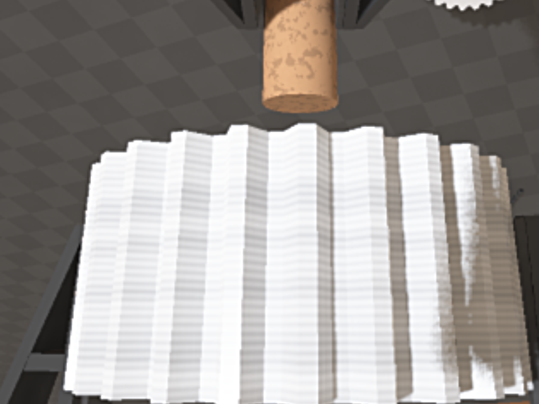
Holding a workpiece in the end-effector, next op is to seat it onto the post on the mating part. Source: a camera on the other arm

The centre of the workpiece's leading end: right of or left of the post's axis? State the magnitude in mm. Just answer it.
0 mm
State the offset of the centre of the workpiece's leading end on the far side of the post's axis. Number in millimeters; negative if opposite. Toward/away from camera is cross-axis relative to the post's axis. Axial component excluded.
-13
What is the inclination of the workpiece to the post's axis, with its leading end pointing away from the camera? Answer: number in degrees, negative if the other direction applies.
4
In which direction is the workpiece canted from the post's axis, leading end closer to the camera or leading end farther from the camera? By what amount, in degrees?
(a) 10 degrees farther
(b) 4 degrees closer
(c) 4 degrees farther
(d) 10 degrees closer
c
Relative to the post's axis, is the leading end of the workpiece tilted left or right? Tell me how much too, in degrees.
0 degrees
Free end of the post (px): [300, 103]
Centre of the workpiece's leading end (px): [299, 181]
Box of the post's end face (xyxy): [262, 93, 337, 112]
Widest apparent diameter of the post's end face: 75 px
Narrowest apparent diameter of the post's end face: 19 px
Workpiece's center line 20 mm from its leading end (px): [298, 367]
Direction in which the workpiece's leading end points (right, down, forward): [0.00, -0.92, 0.39]
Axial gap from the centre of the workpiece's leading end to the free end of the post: 13 mm
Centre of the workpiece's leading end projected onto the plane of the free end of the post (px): [299, 78]
